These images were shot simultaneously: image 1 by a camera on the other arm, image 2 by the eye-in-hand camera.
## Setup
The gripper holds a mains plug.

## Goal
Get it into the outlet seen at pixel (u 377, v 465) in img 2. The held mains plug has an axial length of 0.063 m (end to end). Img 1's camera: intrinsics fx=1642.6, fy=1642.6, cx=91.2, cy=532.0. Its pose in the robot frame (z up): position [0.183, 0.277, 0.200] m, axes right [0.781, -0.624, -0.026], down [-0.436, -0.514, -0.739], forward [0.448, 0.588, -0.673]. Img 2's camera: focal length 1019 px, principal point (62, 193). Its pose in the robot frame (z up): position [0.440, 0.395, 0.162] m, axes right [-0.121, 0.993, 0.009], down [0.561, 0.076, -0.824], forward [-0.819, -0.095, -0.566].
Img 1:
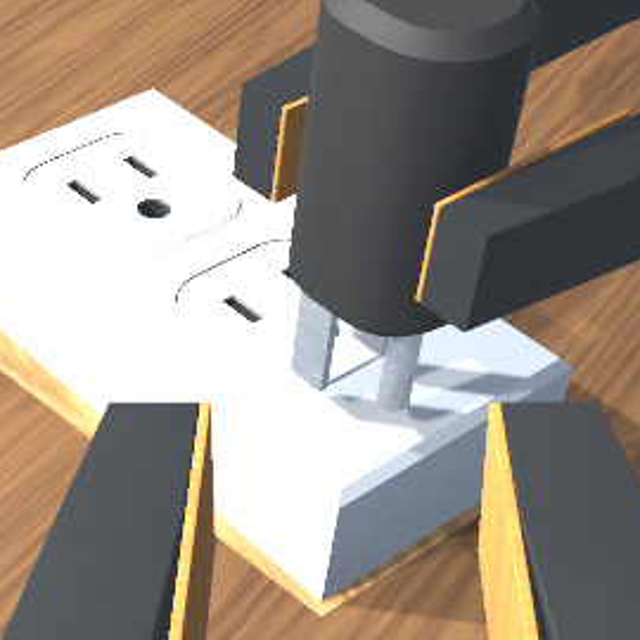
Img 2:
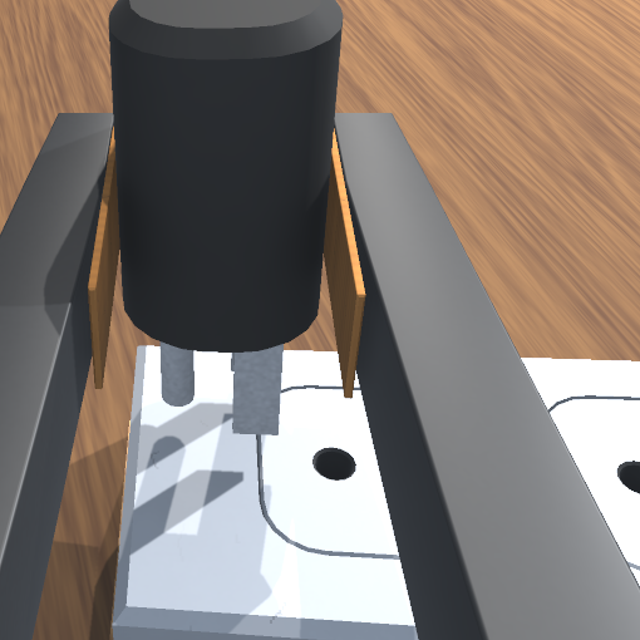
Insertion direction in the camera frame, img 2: [0.07, 0.83, 0.56]
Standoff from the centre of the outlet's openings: 4.1 mm
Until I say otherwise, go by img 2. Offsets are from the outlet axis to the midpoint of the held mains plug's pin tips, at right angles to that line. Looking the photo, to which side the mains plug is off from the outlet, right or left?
Left
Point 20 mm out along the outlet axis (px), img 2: (393, 360)
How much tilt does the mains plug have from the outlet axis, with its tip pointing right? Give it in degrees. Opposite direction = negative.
0
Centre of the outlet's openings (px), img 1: (294, 310)
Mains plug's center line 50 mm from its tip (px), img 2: (222, 96)
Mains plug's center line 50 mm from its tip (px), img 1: (416, 81)
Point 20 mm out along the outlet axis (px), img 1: (309, 204)
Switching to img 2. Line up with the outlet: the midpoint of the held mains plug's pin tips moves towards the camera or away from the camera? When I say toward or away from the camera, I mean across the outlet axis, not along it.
Towards
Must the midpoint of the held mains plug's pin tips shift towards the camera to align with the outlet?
Yes
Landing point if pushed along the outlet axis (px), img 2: (217, 418)
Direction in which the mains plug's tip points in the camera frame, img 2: [0.07, 0.84, 0.54]
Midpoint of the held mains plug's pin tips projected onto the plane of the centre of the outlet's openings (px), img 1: (359, 402)
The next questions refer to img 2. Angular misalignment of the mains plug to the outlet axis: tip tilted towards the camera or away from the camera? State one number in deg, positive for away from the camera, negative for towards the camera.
-1
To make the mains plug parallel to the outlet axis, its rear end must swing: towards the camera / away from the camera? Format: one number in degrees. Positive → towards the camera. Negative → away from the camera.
1
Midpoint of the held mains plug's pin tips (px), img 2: (218, 399)
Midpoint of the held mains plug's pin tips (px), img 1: (363, 381)
